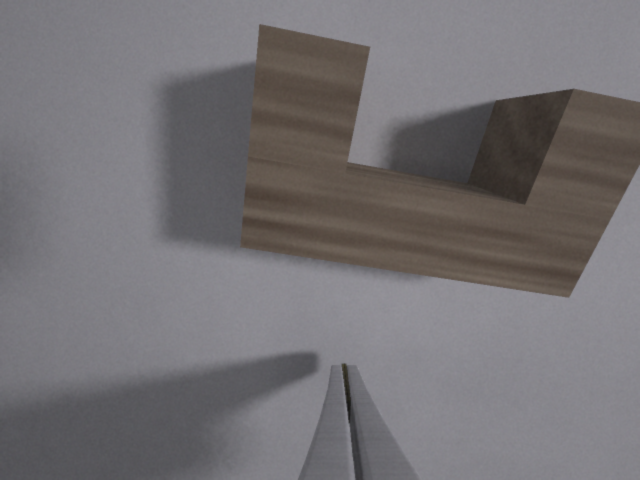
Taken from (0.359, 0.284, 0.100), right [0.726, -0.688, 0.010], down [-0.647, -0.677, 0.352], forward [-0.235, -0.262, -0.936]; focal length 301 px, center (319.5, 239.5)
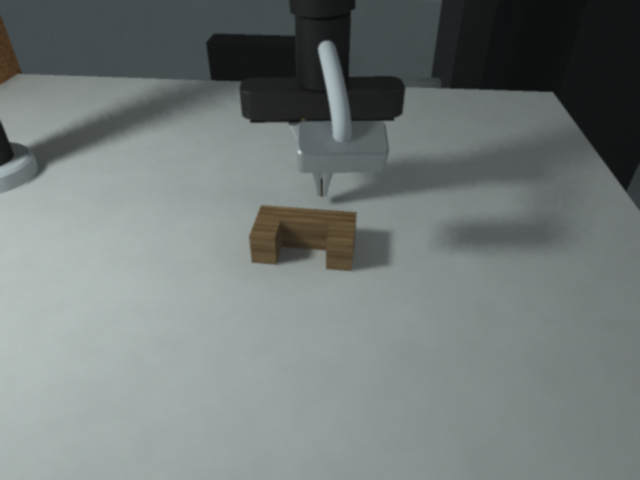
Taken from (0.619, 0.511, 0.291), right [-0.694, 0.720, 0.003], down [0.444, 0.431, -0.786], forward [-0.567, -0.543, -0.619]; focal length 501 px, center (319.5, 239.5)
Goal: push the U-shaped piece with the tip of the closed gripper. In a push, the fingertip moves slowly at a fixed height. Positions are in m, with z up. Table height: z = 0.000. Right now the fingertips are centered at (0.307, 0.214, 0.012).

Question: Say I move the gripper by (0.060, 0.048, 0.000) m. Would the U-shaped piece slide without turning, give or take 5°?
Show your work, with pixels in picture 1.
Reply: The push goes from (343, 374) to (388, 165).
In picture 1, it goes mostly up.
The center of mass is at (414, 187).
The push's line passes left of the center of mass.
Pushing up, left of the center of mass, turns it clockwise.
Answer: No
